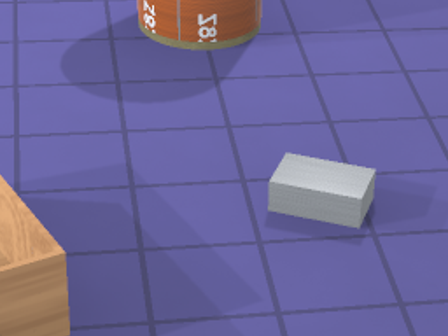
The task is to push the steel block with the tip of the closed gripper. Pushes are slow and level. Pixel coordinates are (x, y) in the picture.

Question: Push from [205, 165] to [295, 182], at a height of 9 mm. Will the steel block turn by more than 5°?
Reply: No
